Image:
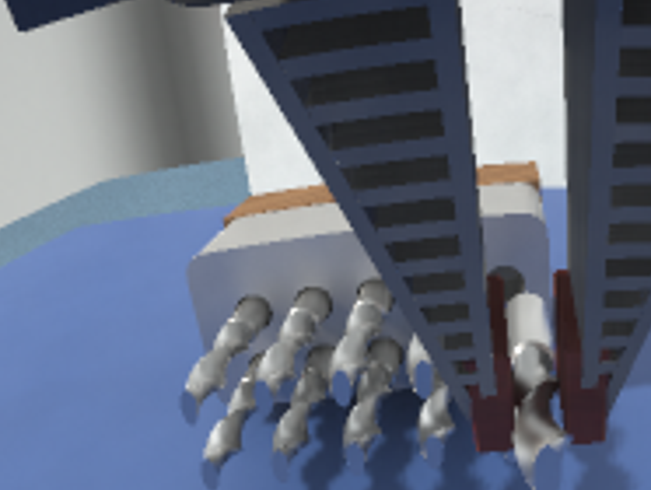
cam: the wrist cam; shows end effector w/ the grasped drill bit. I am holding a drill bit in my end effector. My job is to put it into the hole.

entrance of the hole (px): (504, 284)
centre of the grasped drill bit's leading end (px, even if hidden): (526, 311)
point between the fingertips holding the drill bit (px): (536, 406)
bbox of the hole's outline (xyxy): [484, 265, 525, 303]
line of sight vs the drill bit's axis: 17°
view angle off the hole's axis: 18°
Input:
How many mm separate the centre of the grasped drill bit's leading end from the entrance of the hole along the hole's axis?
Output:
Can't tell exactly from this far: roughly 26 to 49 mm. A closer look would settle it.
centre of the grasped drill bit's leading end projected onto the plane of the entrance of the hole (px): (521, 258)
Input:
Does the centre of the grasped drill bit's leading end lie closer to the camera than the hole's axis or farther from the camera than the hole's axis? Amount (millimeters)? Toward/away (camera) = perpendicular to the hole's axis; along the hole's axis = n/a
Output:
6.4 mm closer
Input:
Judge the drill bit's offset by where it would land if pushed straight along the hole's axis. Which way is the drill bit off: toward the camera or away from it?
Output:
Toward the camera, 6.4 mm.
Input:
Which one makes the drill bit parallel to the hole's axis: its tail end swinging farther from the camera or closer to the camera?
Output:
farther
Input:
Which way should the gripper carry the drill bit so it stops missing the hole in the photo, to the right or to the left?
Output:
It should carry it to the left.
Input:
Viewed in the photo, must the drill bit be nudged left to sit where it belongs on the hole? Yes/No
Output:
Yes
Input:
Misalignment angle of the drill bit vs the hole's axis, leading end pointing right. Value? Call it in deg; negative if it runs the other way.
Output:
-1
